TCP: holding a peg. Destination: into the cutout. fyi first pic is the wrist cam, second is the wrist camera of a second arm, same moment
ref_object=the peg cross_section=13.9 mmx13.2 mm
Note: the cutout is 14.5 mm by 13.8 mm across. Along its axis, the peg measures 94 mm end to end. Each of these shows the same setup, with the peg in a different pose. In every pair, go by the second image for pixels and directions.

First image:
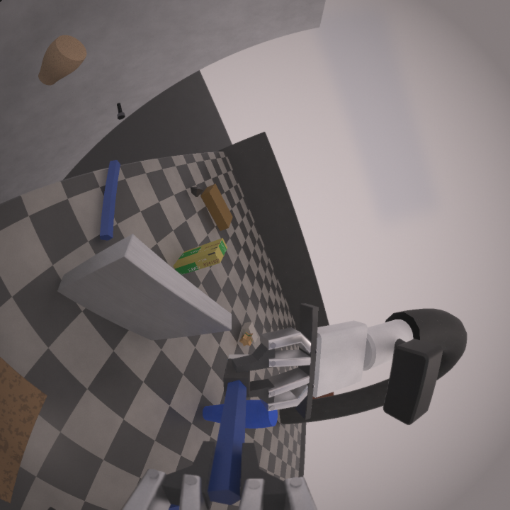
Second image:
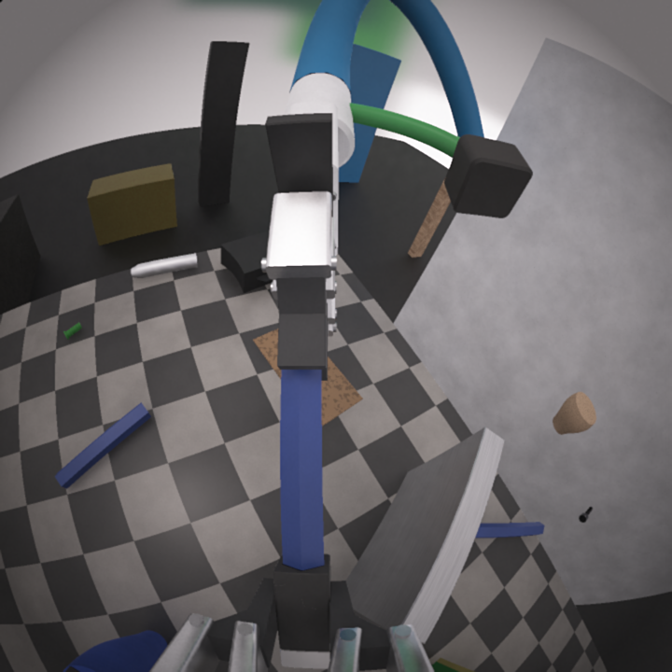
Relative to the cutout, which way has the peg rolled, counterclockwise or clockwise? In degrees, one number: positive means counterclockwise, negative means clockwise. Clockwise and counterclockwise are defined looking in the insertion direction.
0

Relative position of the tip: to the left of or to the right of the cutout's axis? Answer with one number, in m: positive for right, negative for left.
0.0002

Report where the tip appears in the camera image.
(304, 562)

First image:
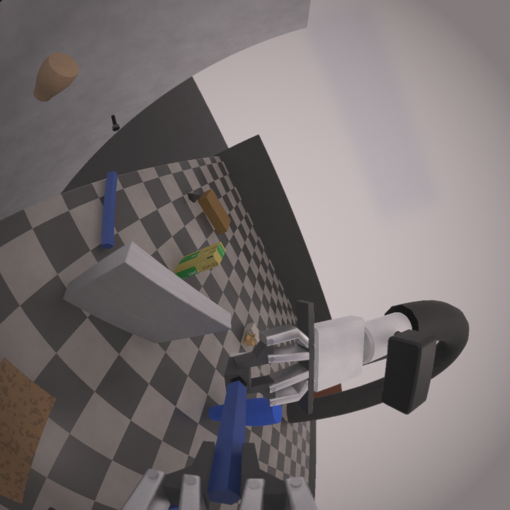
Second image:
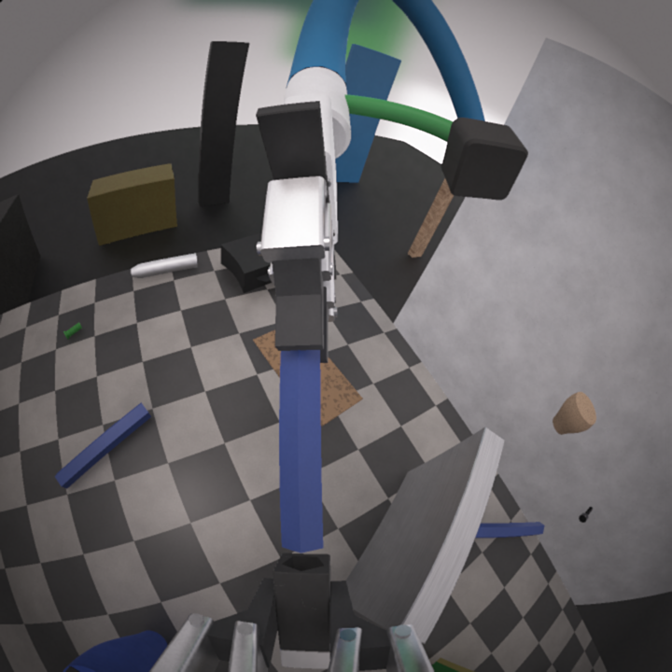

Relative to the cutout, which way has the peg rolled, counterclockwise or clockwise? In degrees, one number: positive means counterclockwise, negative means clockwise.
0

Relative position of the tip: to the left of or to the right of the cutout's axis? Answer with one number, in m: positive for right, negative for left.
0.0001

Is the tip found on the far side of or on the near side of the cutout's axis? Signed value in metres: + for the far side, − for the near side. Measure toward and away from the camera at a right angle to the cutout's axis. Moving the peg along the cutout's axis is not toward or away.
0.0002

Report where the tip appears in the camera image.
(303, 545)

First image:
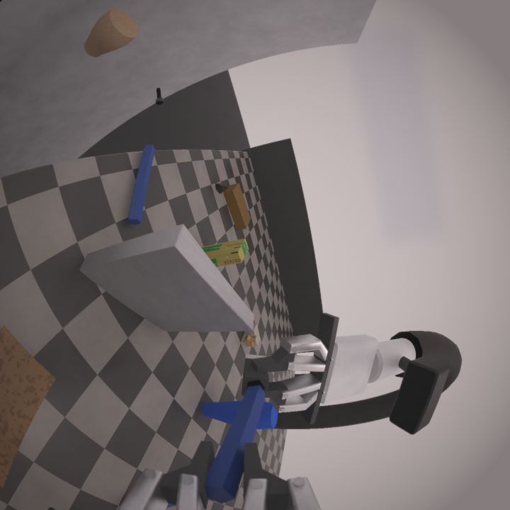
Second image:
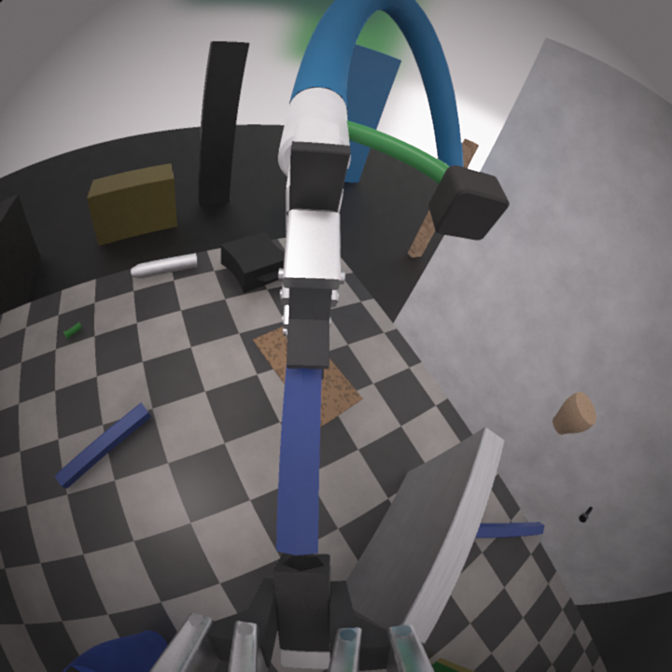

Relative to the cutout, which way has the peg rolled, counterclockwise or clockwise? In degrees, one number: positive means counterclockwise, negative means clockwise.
2

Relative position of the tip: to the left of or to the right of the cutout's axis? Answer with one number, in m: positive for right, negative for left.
-0.0018

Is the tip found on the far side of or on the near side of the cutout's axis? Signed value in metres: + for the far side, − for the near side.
-0.0004

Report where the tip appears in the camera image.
(297, 551)

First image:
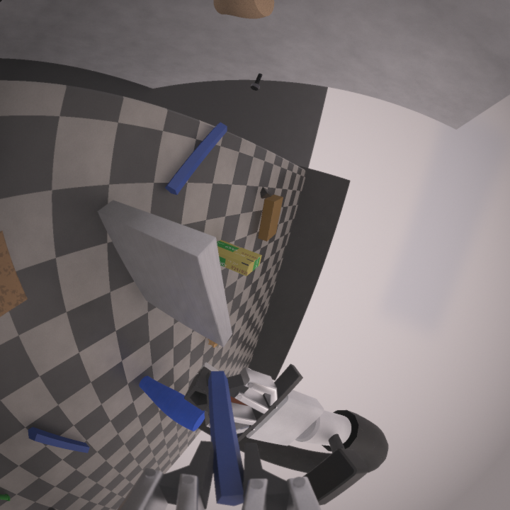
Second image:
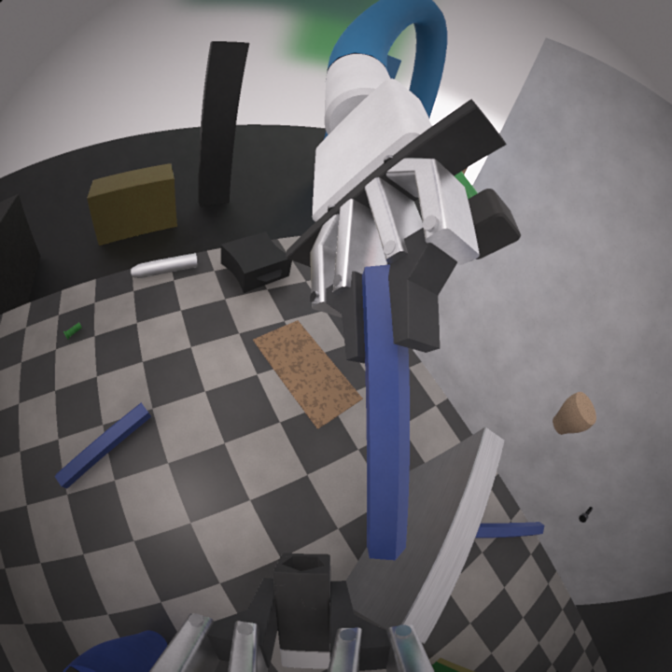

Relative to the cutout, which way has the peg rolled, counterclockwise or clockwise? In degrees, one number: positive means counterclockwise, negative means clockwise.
19

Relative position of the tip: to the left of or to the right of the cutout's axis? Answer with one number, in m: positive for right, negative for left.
0.0280

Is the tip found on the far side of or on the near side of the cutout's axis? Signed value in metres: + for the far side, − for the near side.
0.0011

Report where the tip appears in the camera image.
(385, 550)

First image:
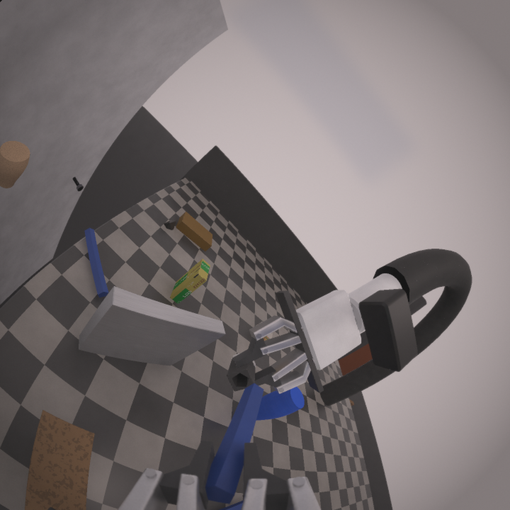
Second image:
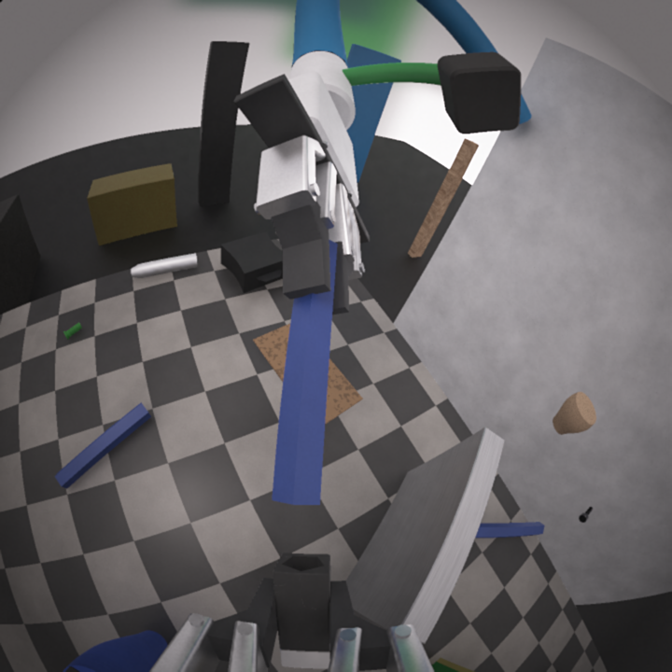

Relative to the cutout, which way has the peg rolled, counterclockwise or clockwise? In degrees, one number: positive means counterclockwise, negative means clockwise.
-1

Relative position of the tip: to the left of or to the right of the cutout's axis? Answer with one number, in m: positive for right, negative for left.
-0.0015

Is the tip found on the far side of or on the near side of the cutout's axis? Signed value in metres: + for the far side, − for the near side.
-0.0132

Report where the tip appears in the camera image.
(296, 502)
